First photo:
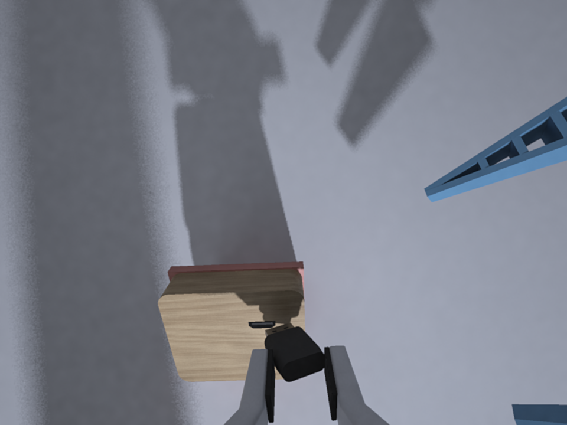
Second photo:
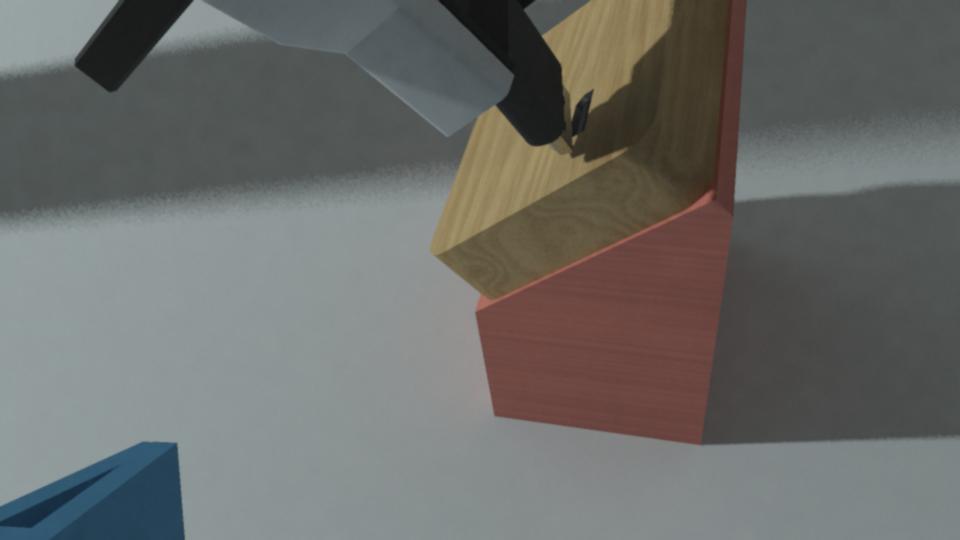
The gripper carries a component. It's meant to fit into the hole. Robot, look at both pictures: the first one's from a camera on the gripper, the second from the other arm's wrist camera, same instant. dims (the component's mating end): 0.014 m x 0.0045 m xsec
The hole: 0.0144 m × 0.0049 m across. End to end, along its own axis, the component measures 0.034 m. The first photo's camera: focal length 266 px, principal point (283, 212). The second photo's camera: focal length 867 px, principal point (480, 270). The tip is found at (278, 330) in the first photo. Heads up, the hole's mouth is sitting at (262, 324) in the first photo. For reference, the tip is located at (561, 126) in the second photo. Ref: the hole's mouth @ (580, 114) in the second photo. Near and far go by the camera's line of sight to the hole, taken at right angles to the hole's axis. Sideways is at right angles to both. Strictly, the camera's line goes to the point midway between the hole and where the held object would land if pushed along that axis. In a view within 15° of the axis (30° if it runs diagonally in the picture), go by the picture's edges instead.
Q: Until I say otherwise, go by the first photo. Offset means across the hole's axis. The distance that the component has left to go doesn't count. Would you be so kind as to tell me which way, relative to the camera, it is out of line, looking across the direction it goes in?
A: Toward the camera
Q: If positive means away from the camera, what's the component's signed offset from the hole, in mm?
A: -1.4 mm
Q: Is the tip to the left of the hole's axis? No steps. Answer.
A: no
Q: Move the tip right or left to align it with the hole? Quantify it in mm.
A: left, 8.6 mm
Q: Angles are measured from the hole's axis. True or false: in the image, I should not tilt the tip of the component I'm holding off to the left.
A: True
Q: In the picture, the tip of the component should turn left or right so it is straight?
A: right
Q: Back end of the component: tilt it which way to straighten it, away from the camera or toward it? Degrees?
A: Away from the camera, 24°
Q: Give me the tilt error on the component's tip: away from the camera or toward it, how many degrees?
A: Away from the camera, 24°
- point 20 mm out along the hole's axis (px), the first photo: (258, 358)
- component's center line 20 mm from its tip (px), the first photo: (292, 349)
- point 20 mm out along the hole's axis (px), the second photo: (516, 50)
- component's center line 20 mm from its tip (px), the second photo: (520, 72)
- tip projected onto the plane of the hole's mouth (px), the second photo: (575, 139)
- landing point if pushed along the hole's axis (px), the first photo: (278, 323)
